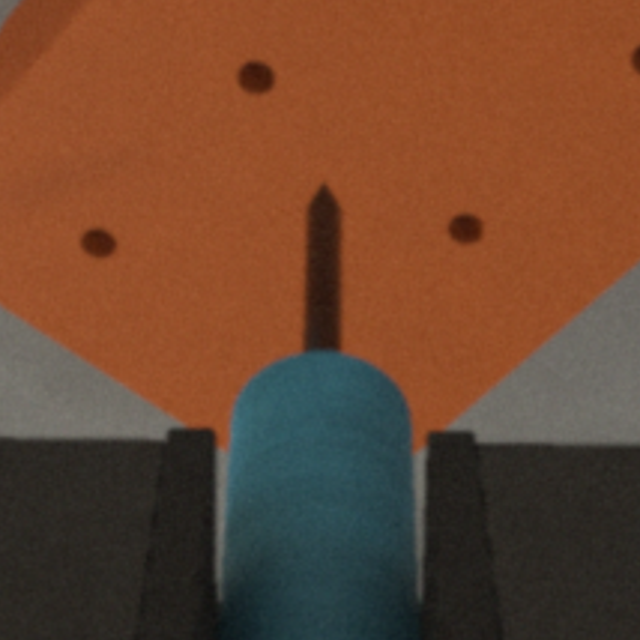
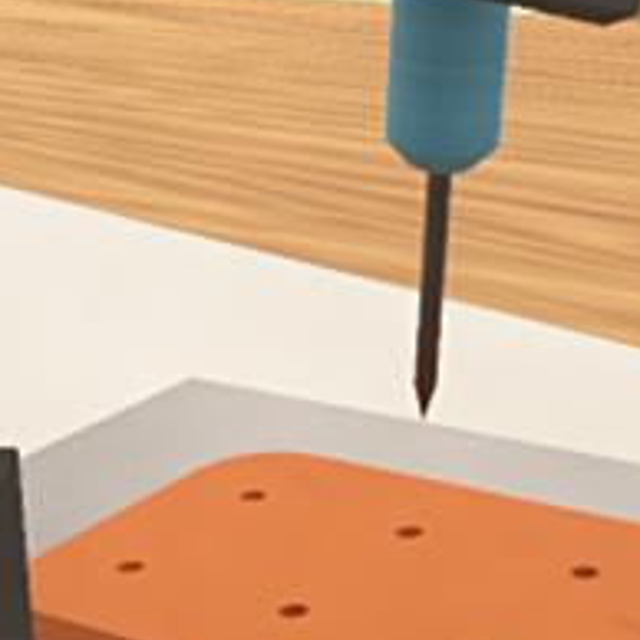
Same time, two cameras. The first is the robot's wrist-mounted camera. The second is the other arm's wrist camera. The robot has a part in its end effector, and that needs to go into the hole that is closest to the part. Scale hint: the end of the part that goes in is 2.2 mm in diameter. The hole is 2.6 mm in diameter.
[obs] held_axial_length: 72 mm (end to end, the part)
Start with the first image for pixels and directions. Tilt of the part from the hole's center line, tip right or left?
left
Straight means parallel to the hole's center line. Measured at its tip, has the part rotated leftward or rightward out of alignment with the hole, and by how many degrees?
Leftward, 3.9°
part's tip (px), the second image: (423,418)
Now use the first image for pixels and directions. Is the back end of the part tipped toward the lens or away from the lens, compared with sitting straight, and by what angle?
Toward the lens, 5.8°
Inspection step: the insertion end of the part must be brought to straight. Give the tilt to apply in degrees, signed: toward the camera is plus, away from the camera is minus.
5.8°
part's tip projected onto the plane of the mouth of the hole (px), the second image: (428,557)
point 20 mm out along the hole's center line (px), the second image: (400,331)
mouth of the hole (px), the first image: (256,78)
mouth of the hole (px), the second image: (409,532)
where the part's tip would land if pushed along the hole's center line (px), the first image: (342,67)
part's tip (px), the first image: (324,184)
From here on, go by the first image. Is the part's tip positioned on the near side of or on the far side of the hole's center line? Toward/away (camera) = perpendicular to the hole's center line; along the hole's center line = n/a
near side
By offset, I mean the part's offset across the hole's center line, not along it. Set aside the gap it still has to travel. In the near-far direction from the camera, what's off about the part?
It's too near the camera.
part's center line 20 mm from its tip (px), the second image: (437,204)
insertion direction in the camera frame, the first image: [0.08, -0.63, 0.77]
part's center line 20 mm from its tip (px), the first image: (322,366)
